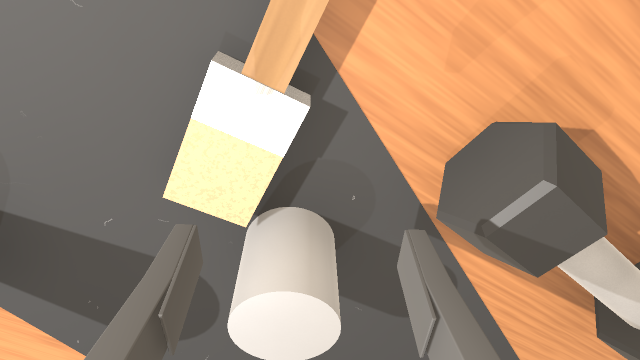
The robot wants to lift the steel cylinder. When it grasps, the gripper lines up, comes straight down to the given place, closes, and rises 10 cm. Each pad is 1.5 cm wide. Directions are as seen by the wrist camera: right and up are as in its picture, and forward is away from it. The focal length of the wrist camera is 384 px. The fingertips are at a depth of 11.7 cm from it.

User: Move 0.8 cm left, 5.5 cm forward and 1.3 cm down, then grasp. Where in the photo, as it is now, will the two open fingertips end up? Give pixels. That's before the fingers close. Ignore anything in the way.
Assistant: (221, 252) and (357, 255)

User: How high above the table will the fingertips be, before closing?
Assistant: 3.2 cm

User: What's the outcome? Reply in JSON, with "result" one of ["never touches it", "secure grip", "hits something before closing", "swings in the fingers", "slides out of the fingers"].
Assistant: {"result": "slides out of the fingers"}

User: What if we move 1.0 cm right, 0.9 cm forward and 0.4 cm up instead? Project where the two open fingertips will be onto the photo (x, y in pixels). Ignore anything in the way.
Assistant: (239, 226) and (424, 230)

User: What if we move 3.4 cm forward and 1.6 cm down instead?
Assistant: (227, 270) and (382, 273)
